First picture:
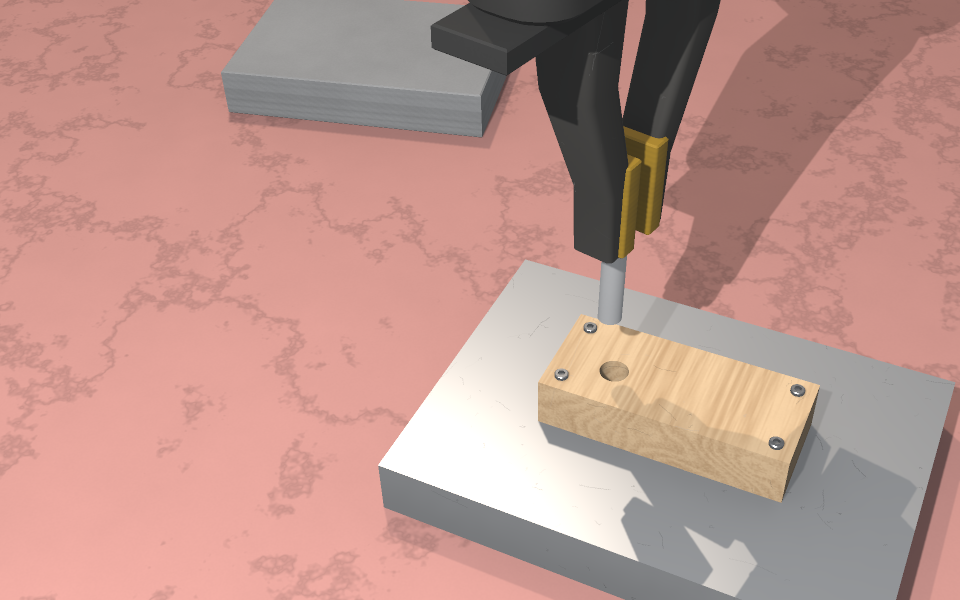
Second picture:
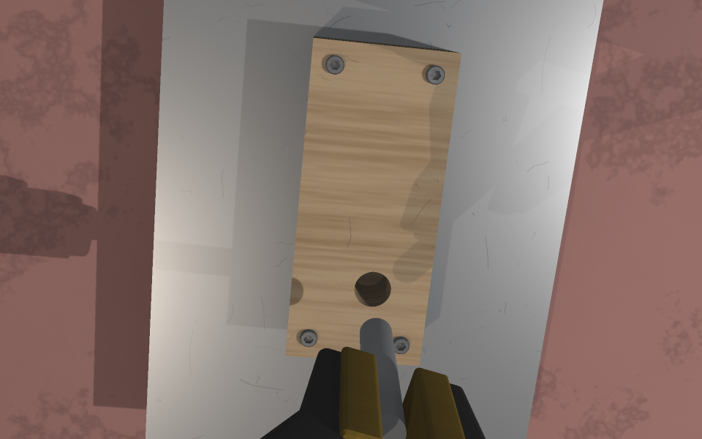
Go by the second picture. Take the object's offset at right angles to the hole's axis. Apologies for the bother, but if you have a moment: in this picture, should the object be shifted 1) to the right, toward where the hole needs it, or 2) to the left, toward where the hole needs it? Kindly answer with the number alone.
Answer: 1

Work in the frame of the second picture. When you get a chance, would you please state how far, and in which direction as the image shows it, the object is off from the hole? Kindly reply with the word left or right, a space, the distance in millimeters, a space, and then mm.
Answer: left 1.3 mm

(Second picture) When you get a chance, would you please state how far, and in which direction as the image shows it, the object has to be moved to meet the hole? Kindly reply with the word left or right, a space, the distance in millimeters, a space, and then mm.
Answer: right 1.3 mm

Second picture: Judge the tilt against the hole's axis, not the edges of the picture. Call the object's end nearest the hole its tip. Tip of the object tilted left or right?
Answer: Right

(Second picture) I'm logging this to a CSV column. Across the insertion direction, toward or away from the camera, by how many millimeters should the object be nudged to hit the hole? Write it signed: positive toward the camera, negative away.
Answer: 2.3

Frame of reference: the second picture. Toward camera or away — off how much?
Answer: 2.3 mm away from the camera.

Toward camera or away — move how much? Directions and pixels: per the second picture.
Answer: 2.3 mm toward the camera.
